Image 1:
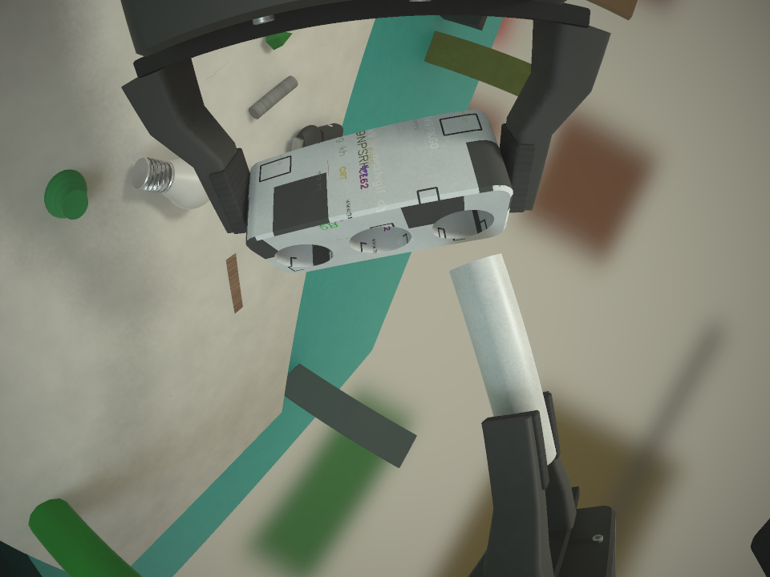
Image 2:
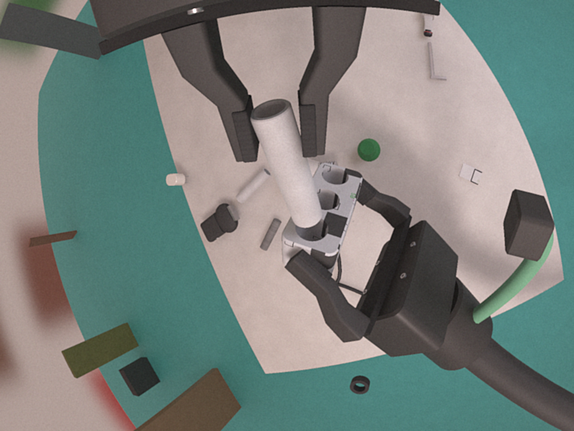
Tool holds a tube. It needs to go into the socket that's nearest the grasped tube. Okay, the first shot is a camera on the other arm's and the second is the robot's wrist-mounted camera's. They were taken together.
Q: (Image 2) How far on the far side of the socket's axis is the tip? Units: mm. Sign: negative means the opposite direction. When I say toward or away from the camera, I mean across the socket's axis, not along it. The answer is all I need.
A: -1

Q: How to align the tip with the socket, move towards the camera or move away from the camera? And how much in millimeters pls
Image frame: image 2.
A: away, 1 mm

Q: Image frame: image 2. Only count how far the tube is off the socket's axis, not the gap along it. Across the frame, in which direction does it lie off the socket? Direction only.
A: left

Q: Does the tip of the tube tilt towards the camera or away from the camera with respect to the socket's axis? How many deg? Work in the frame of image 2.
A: away, 5°

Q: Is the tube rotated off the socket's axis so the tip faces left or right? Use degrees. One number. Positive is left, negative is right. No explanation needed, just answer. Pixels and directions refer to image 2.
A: -15
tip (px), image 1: (475, 262)
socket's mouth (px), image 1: (463, 225)
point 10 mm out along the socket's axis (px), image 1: (468, 252)
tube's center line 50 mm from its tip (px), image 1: (516, 399)
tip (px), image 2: (307, 215)
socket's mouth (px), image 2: (311, 227)
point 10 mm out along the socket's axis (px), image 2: (312, 217)
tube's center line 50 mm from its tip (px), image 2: (285, 153)
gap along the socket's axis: 13 mm
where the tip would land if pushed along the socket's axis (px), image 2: (305, 228)
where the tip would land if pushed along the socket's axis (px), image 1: (468, 228)
